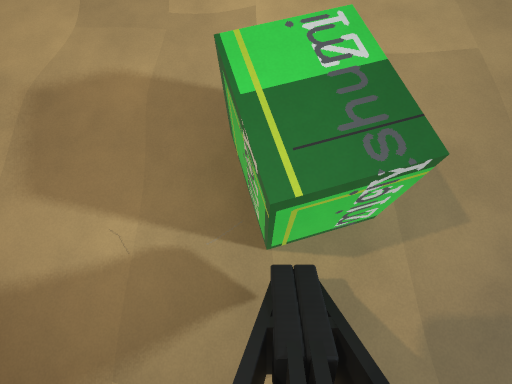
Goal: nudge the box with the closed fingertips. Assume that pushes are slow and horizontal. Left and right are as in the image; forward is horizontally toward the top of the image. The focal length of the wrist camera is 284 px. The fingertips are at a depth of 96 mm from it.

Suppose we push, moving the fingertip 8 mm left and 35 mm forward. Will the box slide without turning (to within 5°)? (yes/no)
no

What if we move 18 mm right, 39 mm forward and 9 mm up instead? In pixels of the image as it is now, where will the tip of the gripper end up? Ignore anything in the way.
[339, 171]
